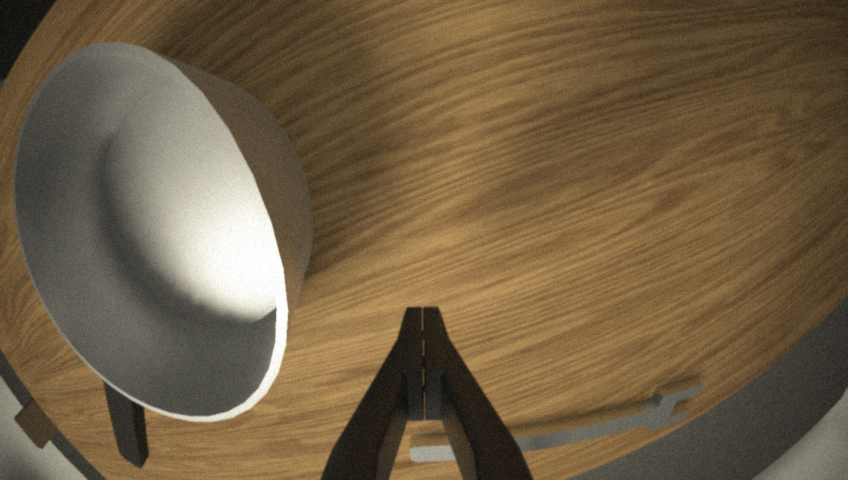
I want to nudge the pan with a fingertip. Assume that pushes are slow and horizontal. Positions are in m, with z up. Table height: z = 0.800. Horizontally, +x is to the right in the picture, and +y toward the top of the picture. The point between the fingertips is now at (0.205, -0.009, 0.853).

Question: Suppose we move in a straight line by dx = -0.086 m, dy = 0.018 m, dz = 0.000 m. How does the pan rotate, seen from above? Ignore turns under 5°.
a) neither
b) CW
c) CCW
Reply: a

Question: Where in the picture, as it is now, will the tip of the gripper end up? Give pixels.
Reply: (202, 284)
